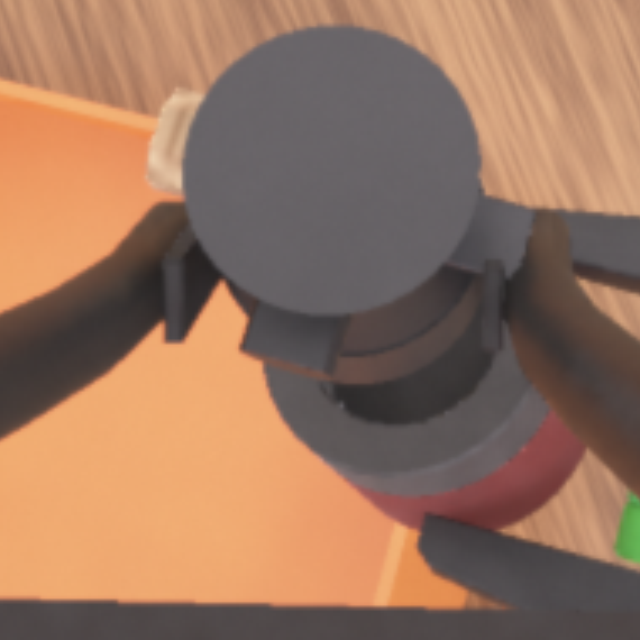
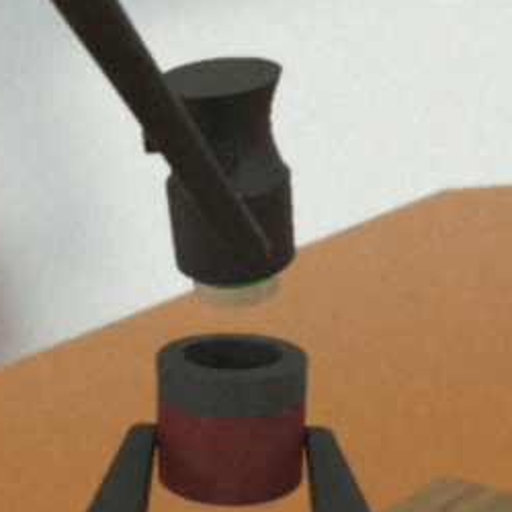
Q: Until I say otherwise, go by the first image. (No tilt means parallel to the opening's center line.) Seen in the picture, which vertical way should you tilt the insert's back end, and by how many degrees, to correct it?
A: Up, 10°

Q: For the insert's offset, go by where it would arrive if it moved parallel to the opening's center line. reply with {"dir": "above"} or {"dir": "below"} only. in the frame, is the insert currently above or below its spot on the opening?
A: {"dir": "above"}

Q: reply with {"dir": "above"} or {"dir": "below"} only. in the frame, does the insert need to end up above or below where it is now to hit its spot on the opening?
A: {"dir": "below"}

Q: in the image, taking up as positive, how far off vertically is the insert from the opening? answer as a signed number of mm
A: +0.9 mm

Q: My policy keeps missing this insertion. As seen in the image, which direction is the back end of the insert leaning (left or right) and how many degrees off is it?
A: Right, 13 degrees

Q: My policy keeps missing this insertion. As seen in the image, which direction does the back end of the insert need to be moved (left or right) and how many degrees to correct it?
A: Left, 13 degrees
